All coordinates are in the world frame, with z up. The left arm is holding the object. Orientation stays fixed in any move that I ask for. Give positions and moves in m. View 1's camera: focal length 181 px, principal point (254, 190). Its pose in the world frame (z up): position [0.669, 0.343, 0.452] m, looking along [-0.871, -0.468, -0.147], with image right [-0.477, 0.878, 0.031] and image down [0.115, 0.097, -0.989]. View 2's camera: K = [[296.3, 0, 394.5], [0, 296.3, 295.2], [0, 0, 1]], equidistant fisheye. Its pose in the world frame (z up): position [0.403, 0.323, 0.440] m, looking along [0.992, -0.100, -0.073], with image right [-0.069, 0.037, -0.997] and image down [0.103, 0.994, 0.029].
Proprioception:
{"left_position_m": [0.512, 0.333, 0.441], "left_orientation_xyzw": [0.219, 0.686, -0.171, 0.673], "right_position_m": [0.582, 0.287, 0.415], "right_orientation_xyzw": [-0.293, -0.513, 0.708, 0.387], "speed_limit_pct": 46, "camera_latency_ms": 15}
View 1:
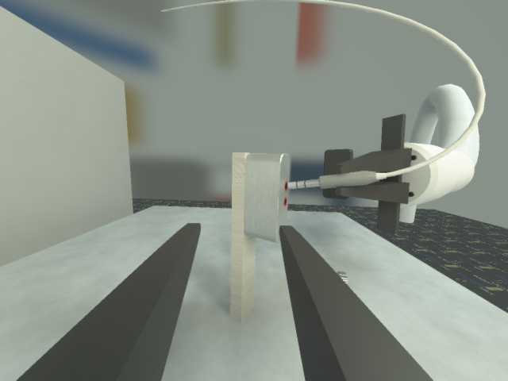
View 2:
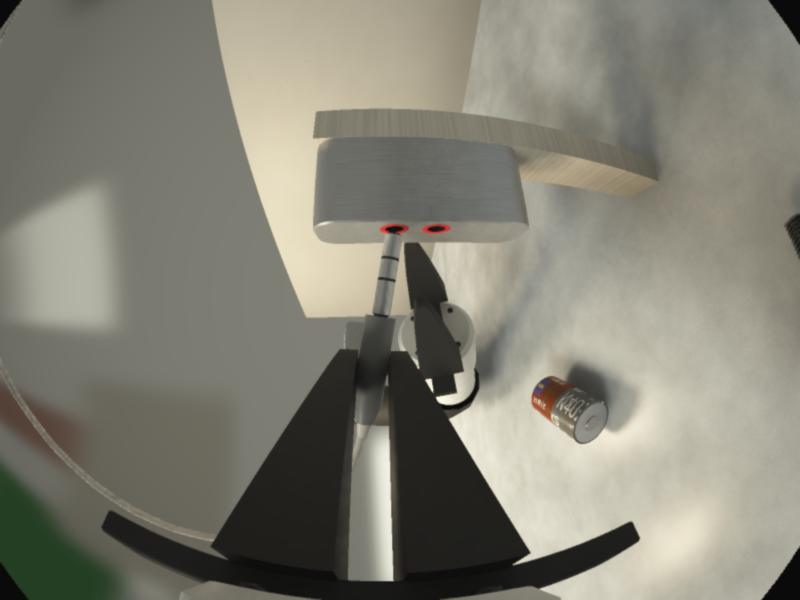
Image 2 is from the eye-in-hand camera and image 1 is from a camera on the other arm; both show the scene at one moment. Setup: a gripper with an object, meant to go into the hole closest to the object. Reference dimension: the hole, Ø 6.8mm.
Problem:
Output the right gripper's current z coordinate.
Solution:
0.415 m
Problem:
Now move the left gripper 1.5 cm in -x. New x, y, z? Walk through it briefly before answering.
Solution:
Now at [0.512, 0.333, 0.441]
Move by [-0.015, 0.000, 0.000]
x: 0.512 - 0.015 = 0.497
y: 0.333 + 0.000 = 0.333
z: 0.441 + 0.000 = 0.441
=> [0.497, 0.333, 0.441]
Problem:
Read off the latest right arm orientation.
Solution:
[-0.293, -0.513, 0.708, 0.387]
